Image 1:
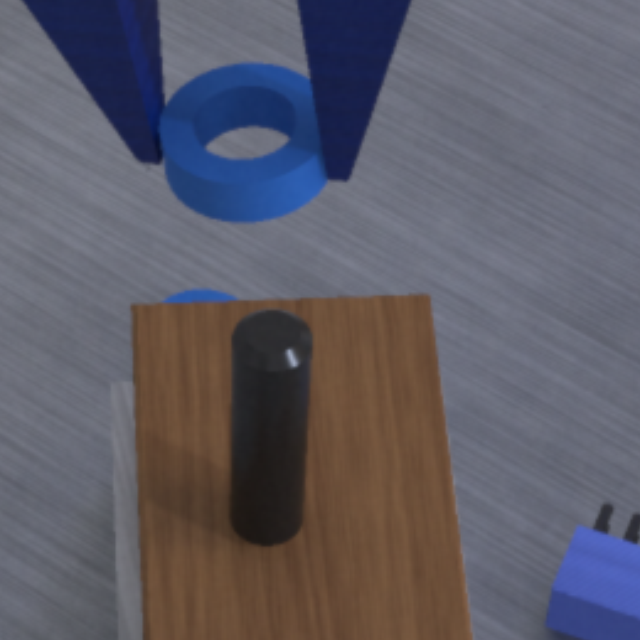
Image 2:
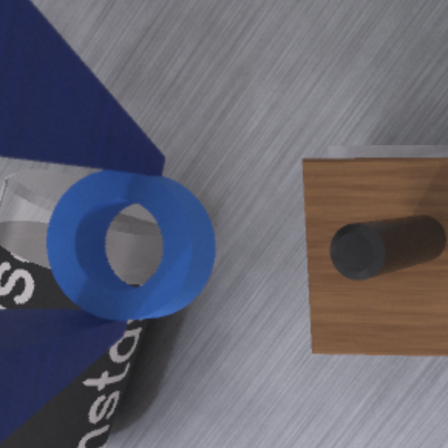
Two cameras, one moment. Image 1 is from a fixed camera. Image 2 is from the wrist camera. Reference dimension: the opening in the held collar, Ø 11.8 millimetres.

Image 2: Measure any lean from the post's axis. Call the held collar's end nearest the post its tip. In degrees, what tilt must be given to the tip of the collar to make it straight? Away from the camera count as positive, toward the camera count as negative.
-3°
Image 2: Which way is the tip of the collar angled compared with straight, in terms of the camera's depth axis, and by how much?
Away from the camera, 3°
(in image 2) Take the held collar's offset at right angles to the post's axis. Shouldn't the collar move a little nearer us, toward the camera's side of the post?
Yes
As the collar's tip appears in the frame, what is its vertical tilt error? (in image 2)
Tip tilted down
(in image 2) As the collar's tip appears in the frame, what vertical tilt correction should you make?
Tip tilted up
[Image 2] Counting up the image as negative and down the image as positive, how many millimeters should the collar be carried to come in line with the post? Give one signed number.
+5.9 mm
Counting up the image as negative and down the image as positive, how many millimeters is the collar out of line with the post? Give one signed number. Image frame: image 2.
-5.9 mm
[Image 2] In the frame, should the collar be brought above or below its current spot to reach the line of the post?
Below
